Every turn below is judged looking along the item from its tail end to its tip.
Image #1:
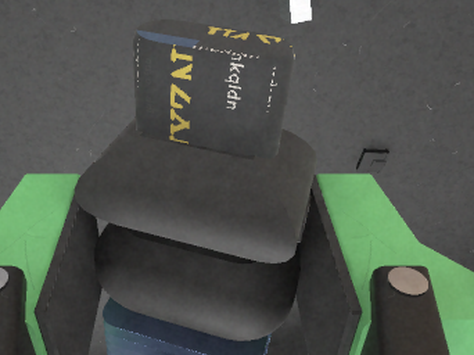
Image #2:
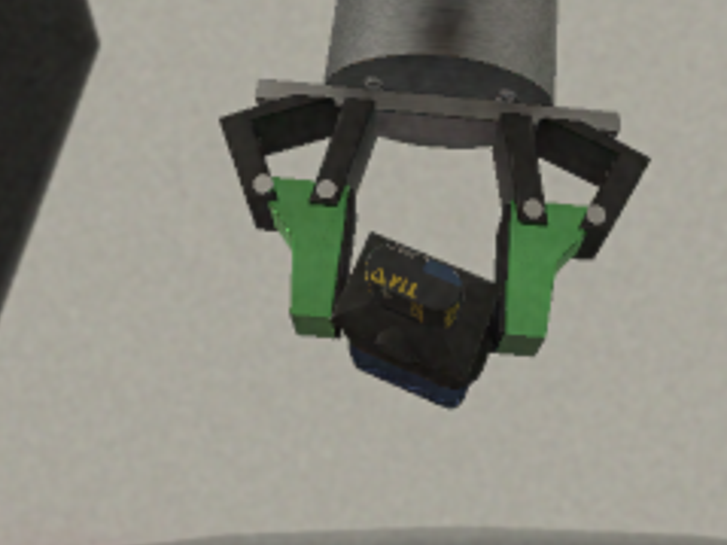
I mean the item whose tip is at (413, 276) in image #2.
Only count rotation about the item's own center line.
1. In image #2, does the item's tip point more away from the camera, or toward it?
Toward
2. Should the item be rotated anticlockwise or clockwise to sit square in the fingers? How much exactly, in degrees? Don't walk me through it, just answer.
Clockwise, 18 deg
